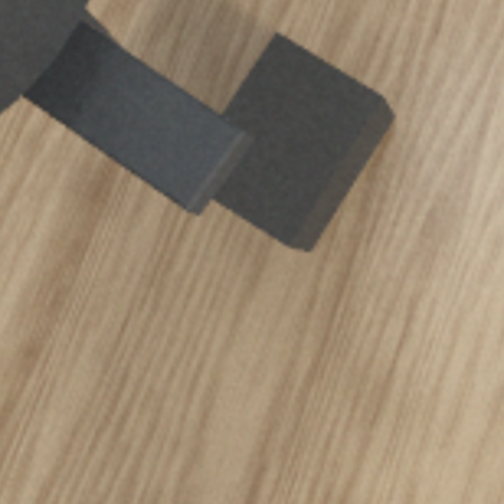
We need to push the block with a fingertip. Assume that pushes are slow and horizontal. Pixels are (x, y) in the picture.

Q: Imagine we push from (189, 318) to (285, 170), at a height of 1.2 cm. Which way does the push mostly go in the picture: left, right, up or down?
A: up

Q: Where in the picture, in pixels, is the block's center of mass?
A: (294, 145)

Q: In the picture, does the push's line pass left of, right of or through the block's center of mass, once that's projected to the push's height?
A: Through it

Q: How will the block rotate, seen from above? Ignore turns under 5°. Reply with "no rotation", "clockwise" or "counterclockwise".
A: no rotation
